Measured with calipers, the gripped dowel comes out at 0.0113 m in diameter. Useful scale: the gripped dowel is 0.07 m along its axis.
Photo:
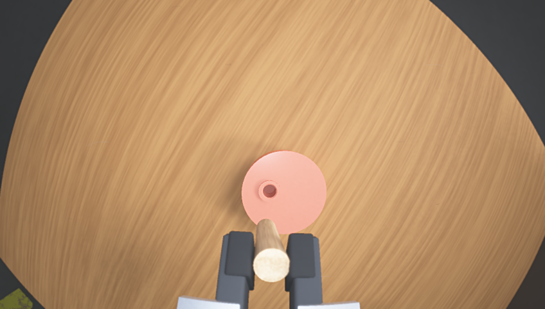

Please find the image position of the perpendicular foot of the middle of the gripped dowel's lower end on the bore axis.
[274, 220]
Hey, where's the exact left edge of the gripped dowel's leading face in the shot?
[256, 228]
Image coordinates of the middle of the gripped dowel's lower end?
[266, 228]
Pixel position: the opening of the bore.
[269, 191]
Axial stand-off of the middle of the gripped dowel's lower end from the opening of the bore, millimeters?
Unclear when looking along the axis: probably 81 to 105 mm. A look from the side would help.
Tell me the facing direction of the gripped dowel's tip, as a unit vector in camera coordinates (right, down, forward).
[-0.05, 0.13, 0.99]
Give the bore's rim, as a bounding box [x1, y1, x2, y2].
[262, 184, 276, 198]
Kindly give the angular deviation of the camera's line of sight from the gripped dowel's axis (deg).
10°
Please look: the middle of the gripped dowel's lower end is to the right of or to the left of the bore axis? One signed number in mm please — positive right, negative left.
-4.7
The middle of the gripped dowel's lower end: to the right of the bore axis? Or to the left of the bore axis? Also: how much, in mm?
left, 4.7 mm
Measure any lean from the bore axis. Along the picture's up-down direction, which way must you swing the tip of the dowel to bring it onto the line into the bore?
Upward
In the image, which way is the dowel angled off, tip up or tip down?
Tip down
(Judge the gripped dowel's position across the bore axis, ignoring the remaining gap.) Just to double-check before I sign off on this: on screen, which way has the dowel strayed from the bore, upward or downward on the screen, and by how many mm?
Downward, 4.7 mm
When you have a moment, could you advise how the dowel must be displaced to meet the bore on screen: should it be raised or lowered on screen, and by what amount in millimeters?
Raised, 4.7 mm
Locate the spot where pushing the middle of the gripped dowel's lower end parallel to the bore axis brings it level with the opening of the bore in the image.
[264, 196]
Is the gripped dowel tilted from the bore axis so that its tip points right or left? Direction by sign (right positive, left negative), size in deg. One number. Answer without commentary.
-1
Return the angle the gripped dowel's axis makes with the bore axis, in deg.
10°
